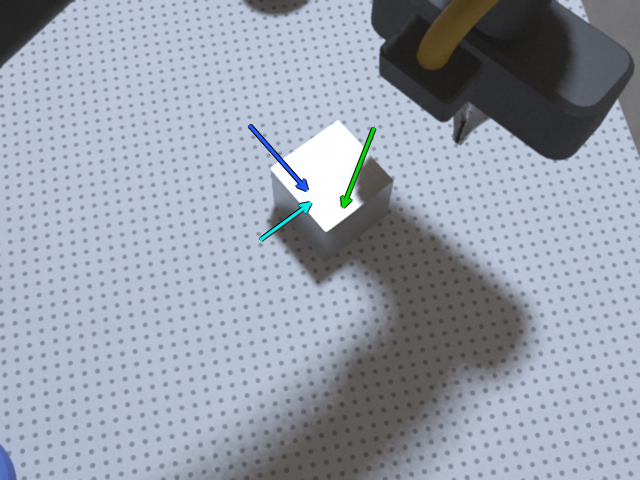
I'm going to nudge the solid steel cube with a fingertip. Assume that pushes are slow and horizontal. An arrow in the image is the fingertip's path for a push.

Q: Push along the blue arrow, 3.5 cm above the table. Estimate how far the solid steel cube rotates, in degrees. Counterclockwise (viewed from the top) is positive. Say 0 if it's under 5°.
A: 18
